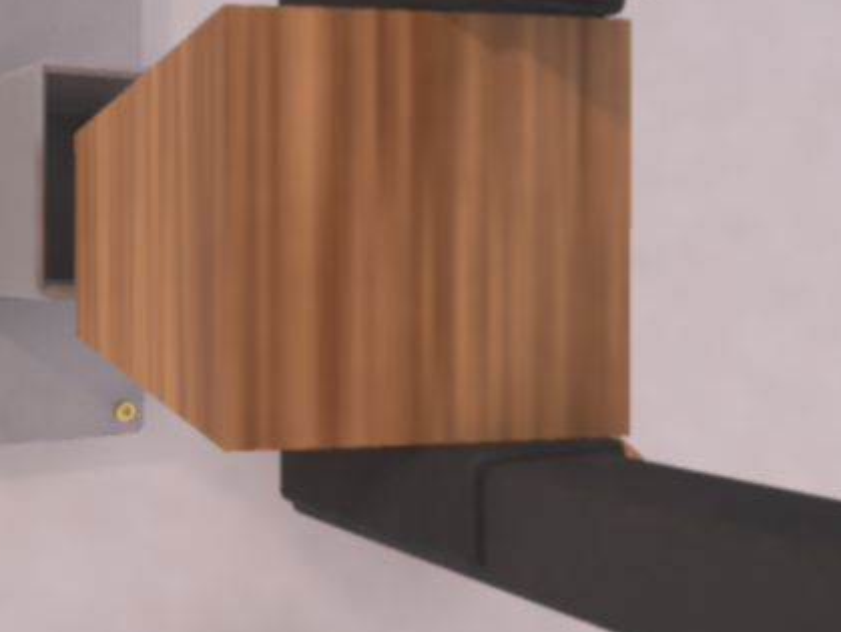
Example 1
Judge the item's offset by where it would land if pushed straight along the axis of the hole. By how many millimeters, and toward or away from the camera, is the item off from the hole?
2 mm away from the camera.
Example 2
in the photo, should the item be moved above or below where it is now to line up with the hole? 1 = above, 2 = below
1
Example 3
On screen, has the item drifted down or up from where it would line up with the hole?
Down
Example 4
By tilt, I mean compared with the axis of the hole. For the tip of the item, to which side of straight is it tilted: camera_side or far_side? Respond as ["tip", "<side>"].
["tip", "far_side"]
